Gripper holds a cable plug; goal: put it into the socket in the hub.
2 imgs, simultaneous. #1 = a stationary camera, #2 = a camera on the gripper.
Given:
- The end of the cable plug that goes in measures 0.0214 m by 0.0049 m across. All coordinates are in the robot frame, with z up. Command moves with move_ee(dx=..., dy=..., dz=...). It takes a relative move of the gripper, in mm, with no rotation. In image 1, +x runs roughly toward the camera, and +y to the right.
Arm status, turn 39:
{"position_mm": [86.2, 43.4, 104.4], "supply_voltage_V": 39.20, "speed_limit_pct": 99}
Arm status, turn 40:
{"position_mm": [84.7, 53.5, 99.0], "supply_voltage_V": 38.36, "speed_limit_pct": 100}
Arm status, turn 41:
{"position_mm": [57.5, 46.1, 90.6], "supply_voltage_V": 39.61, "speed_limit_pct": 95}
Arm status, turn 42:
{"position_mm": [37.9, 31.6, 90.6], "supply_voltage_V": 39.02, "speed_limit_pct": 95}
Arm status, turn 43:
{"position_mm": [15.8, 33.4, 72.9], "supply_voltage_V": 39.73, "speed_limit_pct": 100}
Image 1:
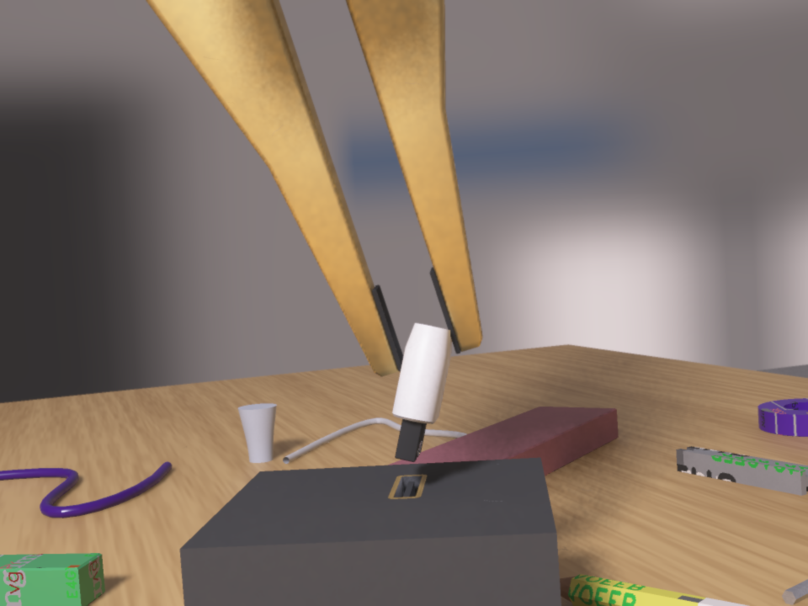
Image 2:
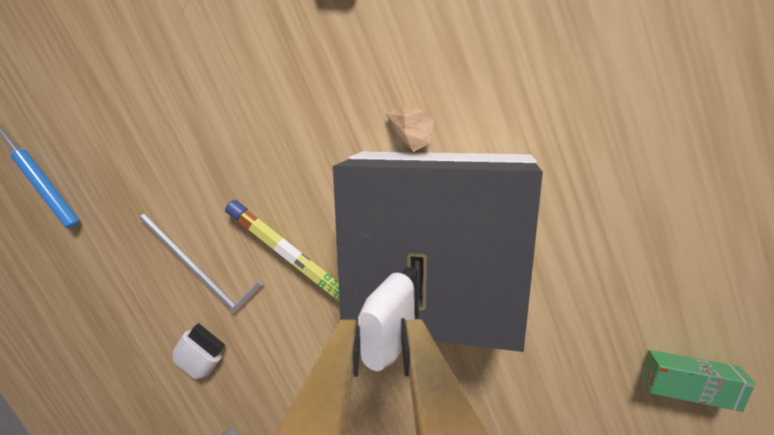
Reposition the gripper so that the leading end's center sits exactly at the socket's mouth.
move_ee(dx=0.9, dy=-0.4, dz=-7.3)
